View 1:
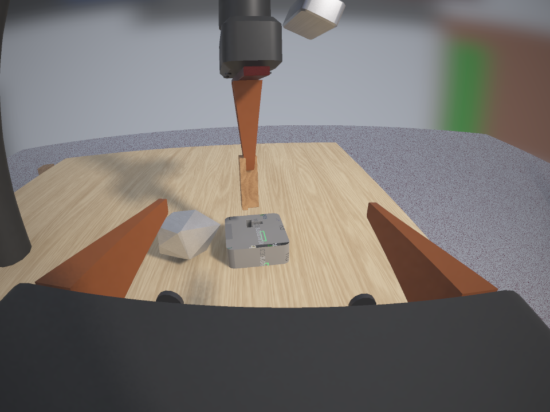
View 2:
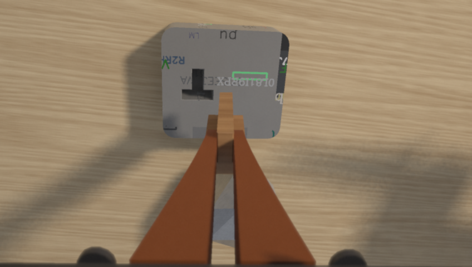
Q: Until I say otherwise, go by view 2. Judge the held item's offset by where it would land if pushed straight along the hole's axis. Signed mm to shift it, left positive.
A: 10.8 mm

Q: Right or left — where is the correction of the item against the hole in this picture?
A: Left

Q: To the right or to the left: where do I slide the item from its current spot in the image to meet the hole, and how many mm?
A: To the left, 10.8 mm

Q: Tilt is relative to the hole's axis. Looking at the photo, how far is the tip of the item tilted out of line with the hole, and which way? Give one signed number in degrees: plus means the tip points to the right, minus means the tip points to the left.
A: 5.3°

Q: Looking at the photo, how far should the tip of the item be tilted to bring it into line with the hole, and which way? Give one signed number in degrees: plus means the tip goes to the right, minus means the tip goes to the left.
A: -5.3°

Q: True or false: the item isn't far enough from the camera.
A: False
